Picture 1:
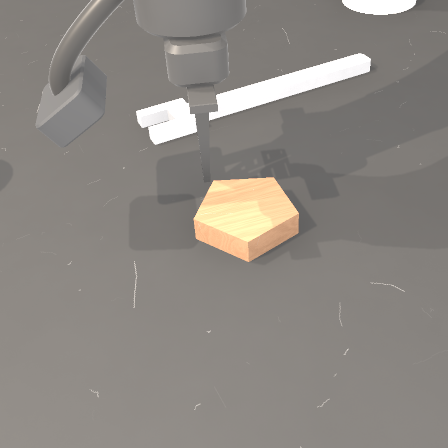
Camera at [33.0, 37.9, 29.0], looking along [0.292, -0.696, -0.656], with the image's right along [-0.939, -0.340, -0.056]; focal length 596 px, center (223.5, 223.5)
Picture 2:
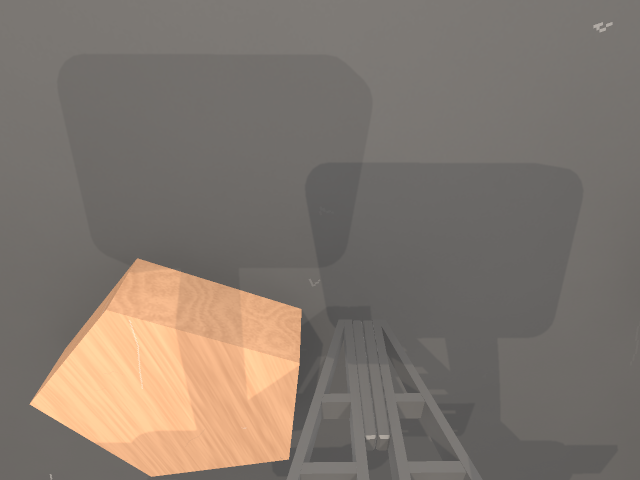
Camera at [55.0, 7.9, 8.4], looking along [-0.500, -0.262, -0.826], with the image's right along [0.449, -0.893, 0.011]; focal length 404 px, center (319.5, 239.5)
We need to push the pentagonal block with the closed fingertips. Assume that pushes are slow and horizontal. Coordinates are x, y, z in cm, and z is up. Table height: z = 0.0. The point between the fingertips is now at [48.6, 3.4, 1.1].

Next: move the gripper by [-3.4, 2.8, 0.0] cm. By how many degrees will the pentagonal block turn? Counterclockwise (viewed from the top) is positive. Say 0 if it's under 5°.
8
